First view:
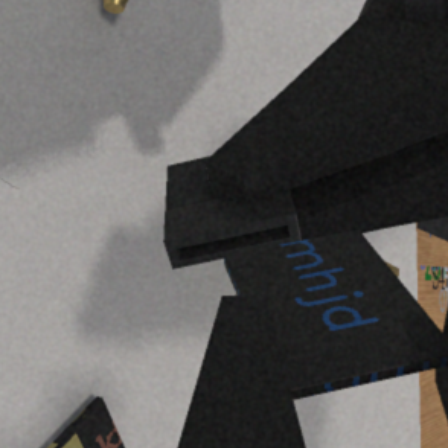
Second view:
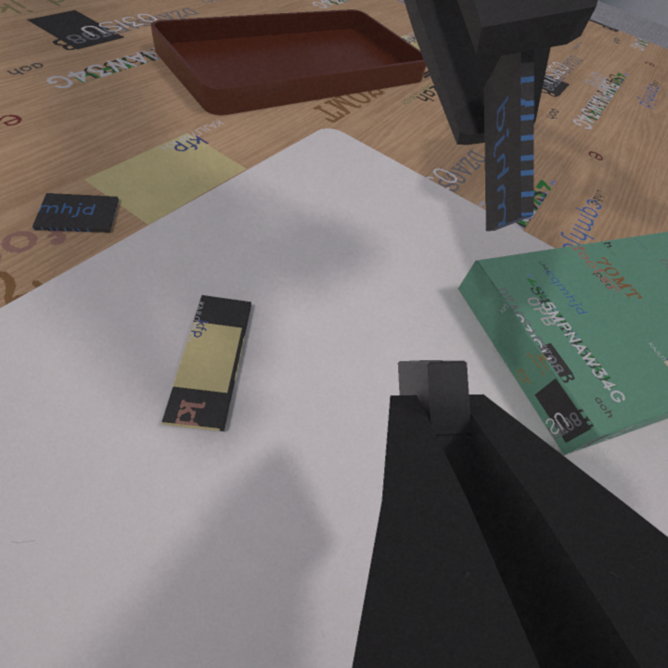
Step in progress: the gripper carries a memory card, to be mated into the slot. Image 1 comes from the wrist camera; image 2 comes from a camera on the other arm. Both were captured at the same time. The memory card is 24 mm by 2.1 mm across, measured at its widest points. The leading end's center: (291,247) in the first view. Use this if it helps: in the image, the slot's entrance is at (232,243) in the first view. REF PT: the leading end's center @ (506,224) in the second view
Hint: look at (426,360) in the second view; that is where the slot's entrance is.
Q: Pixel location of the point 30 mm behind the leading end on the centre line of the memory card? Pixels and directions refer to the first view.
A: (365,367)

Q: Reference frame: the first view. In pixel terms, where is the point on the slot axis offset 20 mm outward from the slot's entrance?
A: (239,300)

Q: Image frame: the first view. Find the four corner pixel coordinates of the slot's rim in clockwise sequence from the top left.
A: (175,249), (287,225), (290,237), (179,260)

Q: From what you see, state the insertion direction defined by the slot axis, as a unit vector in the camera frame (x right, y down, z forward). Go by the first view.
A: [0.01, -0.50, 0.87]

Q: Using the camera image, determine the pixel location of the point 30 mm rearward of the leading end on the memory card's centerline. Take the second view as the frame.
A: (505,68)

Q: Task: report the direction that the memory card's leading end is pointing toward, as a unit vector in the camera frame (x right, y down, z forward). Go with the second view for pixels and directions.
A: [0.06, 0.99, 0.13]

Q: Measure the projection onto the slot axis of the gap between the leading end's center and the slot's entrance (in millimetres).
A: 27.3 mm

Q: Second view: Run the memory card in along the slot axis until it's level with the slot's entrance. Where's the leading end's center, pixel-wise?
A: (516,357)

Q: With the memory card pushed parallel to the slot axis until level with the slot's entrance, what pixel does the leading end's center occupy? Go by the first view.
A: (273,172)

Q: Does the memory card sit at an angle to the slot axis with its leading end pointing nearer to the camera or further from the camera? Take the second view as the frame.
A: Further

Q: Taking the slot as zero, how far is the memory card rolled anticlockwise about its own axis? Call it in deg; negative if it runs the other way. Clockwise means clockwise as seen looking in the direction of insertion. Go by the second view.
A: -9

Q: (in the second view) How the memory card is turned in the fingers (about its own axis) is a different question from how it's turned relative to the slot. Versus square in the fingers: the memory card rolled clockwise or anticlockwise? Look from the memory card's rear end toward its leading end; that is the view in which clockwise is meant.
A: Anticlockwise

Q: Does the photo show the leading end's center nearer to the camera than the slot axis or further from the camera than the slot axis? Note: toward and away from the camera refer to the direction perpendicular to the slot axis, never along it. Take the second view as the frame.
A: Nearer

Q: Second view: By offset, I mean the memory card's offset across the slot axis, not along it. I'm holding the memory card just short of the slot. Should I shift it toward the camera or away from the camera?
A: I should shift it away from the camera.

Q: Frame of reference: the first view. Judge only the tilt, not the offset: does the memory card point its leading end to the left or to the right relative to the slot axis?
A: Left

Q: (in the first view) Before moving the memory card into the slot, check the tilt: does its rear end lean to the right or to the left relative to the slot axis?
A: Right
